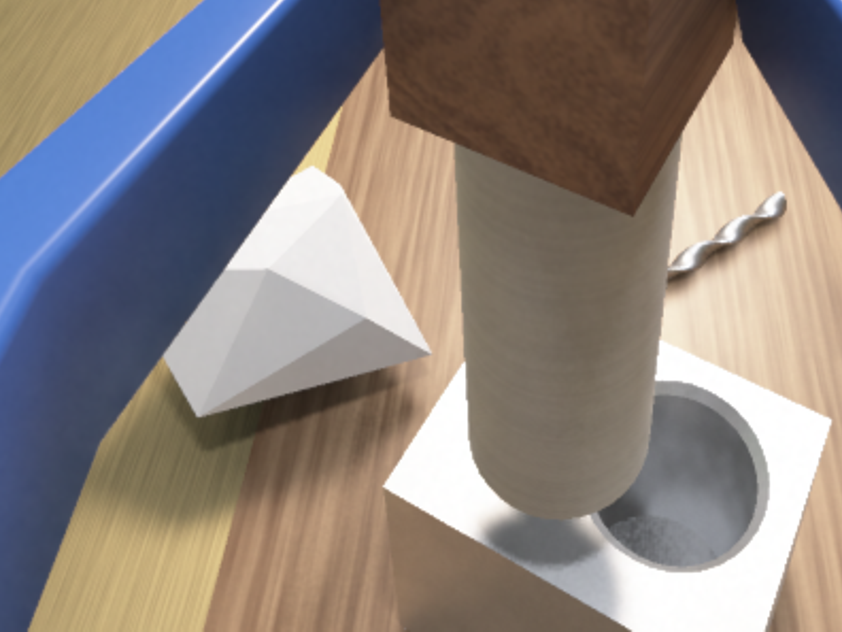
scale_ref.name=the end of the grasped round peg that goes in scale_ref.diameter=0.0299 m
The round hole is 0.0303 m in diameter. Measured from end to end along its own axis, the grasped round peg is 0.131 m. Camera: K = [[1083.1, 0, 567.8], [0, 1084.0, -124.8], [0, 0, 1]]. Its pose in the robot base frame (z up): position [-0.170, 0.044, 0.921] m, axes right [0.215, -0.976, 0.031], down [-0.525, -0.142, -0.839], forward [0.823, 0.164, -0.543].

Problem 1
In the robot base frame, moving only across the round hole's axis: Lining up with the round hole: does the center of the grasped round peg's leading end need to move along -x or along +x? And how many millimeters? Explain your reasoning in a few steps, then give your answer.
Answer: Move right ≈ 20.0 mm, along [0.08, -1.00, 0.00]
Move farther from the camera ≈ 6.3 mm, along [1.00, 0.08, 0.00]
x: 20.0 × 0.08 + 6.3 × 1.0 = 7.9 mm
Final answer: +x, 7.9 mm
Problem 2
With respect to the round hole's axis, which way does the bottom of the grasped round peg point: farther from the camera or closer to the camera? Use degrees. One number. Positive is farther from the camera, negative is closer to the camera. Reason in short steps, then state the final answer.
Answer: Bottom at (558, 432)
50 mm back along its center line: (564, 229)
If it were straight, that would be at (567, 232)
The difference has a component of 2.8 px farther from the camera
At about 5.84 px/mm, that's 2.8 / 5.84 = 0.5 mm
Its back end leans asin(0.5 / 50) = 1° that way, so its bottom points closer to the camera
Final answer: -1
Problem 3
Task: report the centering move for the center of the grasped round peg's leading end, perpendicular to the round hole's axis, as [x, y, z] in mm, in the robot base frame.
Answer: [7.9, -19.5, 0.0]
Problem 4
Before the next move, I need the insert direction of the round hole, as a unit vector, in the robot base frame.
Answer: [0.00, 0.00, -1.00]
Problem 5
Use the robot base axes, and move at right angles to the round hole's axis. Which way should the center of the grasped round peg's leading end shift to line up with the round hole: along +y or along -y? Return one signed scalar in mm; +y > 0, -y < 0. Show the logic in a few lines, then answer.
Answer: Move right ≈ 20.0 mm, along [0.08, -1.00, 0.00]
Move farther from the camera ≈ 6.3 mm, along [1.00, 0.08, 0.00]
y: 20.0 × -1.0 + 6.3 × 0.08 = -19.5 mm
Final answer: -19.5
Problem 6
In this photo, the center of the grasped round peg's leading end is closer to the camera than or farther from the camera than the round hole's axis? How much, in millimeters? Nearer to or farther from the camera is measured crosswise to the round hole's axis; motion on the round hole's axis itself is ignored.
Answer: Closer, 6.3 mm
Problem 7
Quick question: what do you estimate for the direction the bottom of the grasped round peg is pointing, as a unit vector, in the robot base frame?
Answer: [-0.01, -0.01, -1.00]
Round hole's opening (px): (673, 469)
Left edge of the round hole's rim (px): (588, 456)
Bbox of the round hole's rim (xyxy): [588, 389, 758, 560]
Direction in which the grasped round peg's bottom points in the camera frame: [-0.02, 0.84, 0.53]
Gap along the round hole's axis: 17.1 mm
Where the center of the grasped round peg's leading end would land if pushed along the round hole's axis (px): (556, 487)
